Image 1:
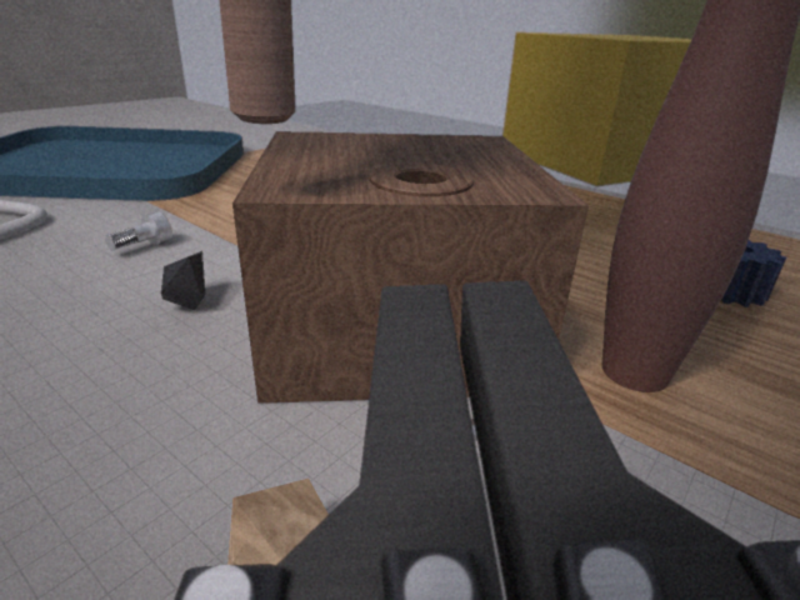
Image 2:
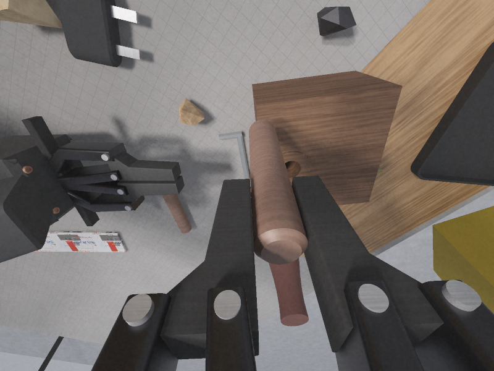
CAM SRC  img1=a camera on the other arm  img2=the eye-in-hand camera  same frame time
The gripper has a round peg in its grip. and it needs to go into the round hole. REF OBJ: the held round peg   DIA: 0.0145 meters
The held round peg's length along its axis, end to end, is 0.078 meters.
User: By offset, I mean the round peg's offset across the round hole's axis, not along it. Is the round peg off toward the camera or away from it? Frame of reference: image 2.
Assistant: toward
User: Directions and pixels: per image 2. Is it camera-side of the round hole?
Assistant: Yes.
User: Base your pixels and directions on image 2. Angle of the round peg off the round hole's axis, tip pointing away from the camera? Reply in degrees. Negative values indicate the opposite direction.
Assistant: -1.1
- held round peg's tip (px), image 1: [264, 119]
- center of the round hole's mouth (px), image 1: [421, 175]
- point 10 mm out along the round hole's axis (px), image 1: [423, 140]
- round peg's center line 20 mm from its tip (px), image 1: [257, 19]
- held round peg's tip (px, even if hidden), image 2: [261, 131]
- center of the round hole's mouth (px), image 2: [290, 170]
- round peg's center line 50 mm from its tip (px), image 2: [270, 186]
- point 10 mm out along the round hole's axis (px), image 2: [293, 177]
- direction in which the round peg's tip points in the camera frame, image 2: [-0.02, -0.60, 0.80]
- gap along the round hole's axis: 18.0 mm
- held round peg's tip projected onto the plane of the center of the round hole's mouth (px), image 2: [259, 120]
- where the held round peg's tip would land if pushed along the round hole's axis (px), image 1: [270, 196]
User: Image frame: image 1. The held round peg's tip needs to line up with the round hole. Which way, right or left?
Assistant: right
